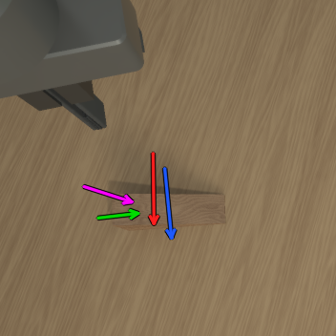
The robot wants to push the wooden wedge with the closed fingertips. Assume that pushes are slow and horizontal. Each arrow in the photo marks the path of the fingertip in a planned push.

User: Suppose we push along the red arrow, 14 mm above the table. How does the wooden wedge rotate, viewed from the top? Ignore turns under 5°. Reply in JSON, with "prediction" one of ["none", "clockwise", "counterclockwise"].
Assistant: {"prediction": "counterclockwise"}
